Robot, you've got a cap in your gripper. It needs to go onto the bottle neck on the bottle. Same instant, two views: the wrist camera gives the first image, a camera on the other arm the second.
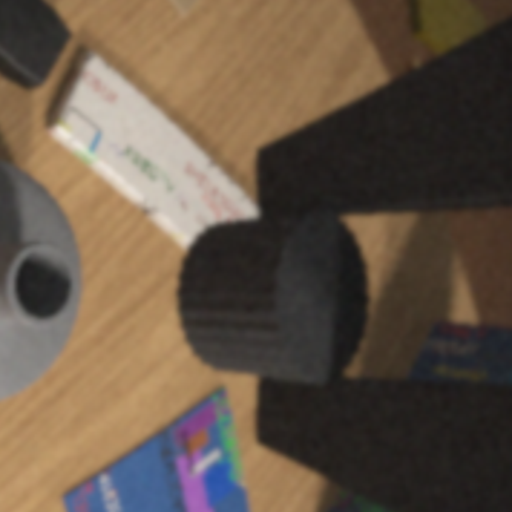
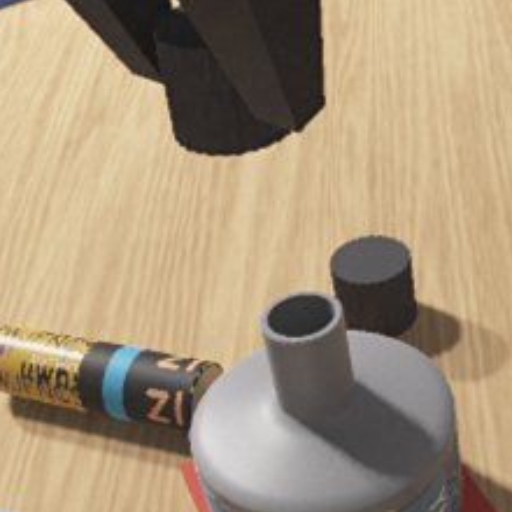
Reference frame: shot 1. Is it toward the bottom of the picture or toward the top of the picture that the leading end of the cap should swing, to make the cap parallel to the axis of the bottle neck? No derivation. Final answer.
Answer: up

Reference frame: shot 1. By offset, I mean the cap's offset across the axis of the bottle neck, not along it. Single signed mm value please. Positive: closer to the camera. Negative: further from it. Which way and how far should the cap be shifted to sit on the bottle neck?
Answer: 4.3

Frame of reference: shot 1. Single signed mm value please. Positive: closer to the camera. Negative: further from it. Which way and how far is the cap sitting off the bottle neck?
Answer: -4.3
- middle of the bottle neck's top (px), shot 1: (43, 284)
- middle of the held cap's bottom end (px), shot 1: (227, 296)
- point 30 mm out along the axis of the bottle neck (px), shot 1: (176, 292)
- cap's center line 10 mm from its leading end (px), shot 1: (292, 296)
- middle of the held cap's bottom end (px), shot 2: (236, 123)
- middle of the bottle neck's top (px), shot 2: (301, 315)
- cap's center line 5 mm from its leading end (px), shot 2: (231, 88)
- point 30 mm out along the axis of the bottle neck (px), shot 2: (267, 138)
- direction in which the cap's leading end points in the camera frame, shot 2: [0.06, 0.72, 0.70]
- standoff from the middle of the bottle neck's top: 34.4 mm
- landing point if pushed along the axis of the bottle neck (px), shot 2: (279, 330)
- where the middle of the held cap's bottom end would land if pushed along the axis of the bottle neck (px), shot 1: (66, 286)

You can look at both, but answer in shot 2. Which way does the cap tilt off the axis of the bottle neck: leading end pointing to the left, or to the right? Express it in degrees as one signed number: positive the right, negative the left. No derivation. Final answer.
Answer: -2

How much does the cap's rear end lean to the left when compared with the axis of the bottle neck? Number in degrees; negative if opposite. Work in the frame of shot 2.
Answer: -2
